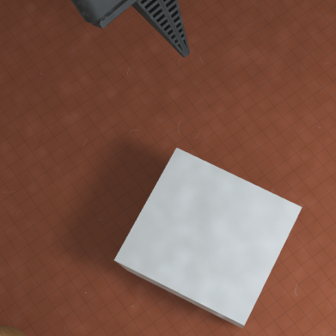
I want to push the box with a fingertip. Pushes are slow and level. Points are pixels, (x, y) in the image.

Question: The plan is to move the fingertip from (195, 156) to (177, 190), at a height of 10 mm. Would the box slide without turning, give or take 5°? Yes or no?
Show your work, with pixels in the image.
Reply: In the image, it goes mostly down.
The center of mass is at (210, 240). Projected to the push's height, it's at (211, 245).
The push's line passes left of the center of mass.
Pushing down, left of the center of mass, turns it counterclockwise.
Answer: No
